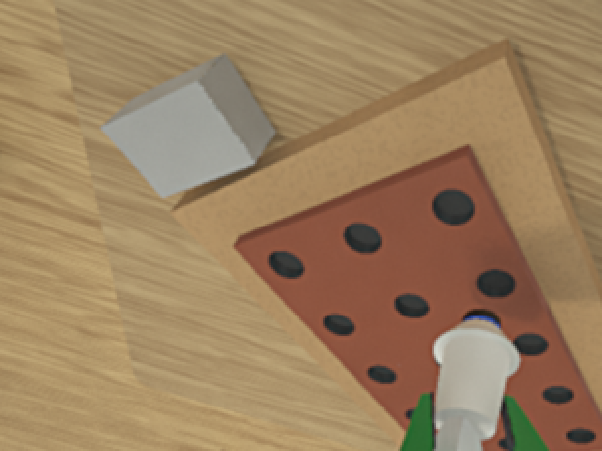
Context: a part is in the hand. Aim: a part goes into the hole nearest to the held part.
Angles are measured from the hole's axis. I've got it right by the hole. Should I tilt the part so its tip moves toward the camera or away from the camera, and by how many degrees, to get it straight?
Tip away from the camera, 3°
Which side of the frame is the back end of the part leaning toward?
Left
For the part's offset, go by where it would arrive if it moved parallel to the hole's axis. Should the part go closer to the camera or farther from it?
Farther
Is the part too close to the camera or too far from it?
Too close
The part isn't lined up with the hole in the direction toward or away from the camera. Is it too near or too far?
Too near
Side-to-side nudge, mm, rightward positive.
3.8 mm
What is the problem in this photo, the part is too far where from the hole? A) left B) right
A
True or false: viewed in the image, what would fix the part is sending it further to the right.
True
